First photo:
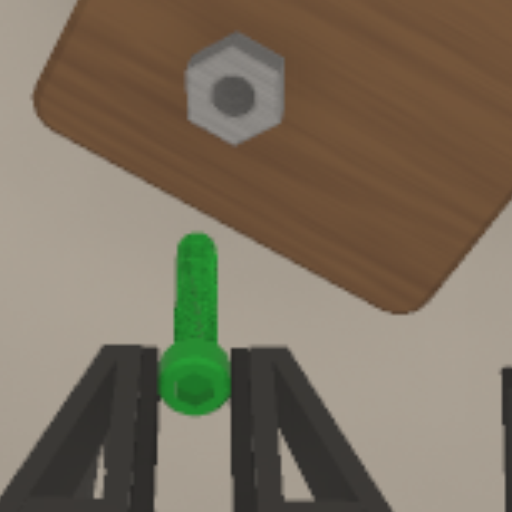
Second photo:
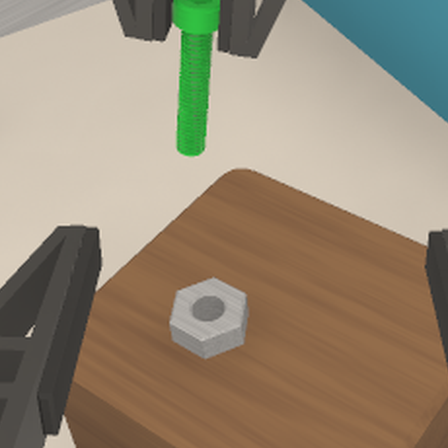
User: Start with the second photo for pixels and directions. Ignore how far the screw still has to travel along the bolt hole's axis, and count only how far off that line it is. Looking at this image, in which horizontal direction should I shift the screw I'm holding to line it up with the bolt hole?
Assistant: To the left.
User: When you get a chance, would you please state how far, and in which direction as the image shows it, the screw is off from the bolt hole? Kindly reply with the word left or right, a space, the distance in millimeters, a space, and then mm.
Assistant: right 1 mm
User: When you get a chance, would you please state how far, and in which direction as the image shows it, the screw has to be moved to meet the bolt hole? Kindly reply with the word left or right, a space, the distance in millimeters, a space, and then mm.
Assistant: left 1 mm
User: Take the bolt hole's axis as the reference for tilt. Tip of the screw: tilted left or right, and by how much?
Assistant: Left by 9°
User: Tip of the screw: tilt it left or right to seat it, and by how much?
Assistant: Right by 9°
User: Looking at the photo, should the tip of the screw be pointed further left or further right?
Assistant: It should be pointed further right.
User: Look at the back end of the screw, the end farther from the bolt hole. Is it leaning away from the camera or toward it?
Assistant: Toward it
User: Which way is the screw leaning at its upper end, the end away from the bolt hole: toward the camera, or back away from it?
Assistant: Toward the camera
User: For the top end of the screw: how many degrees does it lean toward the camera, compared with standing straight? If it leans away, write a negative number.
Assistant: +2°
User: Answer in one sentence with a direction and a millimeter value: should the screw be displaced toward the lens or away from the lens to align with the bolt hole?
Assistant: It should be displaced 1 mm away from the lens.
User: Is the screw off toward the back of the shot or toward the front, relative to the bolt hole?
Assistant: Toward the front
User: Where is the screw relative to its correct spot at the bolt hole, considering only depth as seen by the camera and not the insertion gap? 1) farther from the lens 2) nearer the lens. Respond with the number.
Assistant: 2
